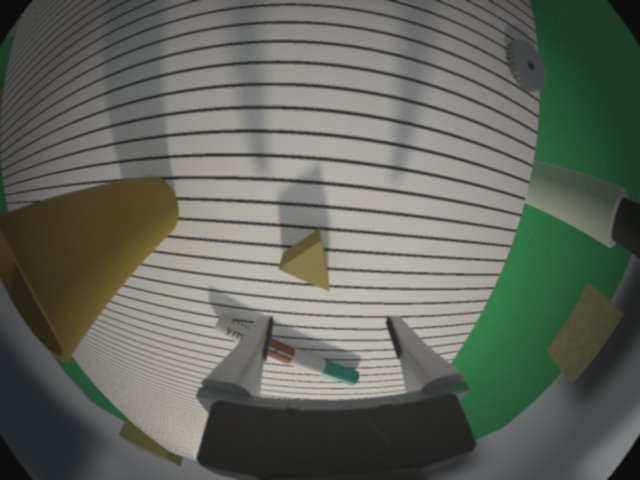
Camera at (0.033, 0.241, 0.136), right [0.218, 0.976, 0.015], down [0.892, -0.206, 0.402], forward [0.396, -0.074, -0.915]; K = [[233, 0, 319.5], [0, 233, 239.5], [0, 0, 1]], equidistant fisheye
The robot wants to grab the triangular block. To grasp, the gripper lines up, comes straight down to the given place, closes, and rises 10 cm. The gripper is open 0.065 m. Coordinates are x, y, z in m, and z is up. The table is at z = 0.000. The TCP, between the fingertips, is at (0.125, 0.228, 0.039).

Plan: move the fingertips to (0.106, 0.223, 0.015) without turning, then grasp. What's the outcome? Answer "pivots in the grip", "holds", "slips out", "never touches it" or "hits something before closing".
holds
